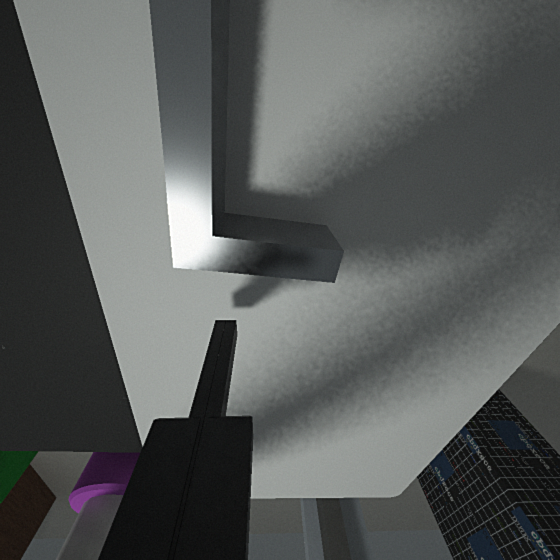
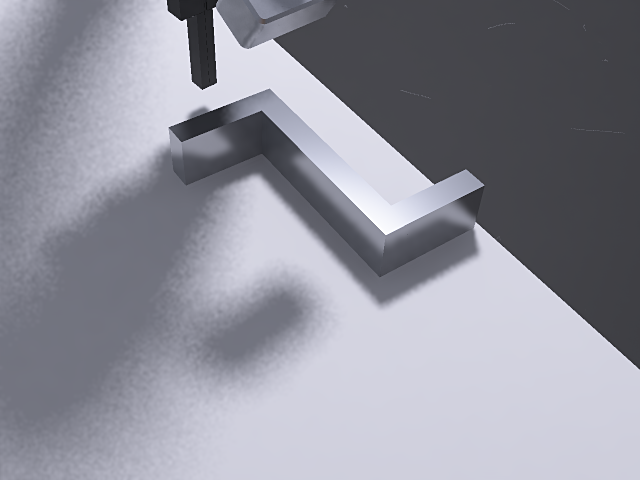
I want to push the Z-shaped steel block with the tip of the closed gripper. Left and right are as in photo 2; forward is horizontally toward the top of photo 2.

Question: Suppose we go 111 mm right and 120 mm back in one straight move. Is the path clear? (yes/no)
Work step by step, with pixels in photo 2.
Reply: Path of the gripper's tip: (204, 84) to (401, 235)
Height above the table: 15 mm to 15 mm
After 37 mm, a finger hits the Z-shaped steel block at (240, 99).
Answer: no
